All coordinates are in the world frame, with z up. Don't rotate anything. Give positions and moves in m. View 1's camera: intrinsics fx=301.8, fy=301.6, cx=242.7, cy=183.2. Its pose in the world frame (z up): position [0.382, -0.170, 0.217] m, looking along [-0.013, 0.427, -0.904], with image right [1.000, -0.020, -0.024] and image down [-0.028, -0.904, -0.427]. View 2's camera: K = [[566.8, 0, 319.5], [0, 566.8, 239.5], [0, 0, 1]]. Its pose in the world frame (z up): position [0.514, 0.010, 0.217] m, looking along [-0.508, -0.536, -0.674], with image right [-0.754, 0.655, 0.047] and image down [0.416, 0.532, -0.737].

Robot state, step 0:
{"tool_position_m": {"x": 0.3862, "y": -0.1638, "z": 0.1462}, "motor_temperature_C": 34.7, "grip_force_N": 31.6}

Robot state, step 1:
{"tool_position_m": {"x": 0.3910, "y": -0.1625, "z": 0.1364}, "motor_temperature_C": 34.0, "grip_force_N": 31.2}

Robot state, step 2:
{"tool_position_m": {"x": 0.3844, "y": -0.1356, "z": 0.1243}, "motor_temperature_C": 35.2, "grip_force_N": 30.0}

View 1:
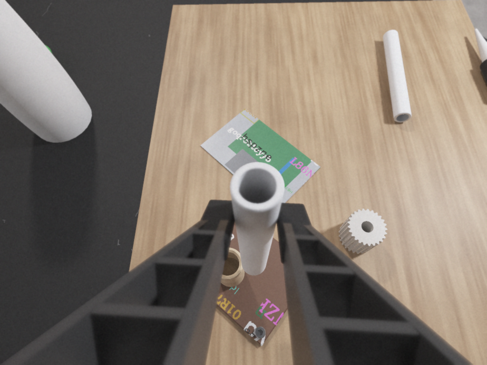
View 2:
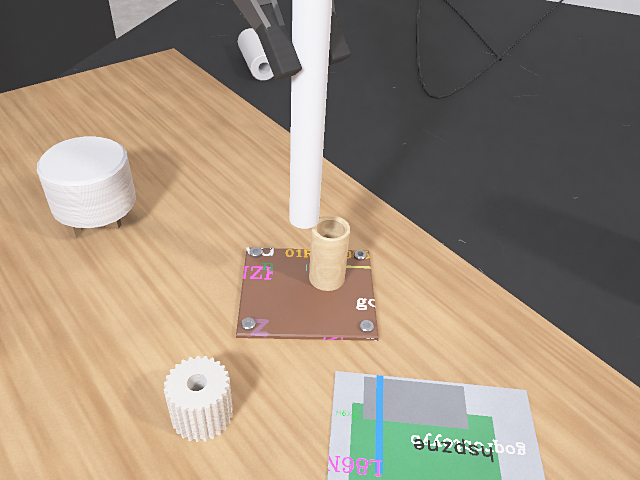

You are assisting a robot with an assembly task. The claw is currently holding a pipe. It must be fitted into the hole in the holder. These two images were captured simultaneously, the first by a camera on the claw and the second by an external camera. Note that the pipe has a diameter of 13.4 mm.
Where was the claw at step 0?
{"x": 0.3862, "y": -0.1638, "z": 0.1462}
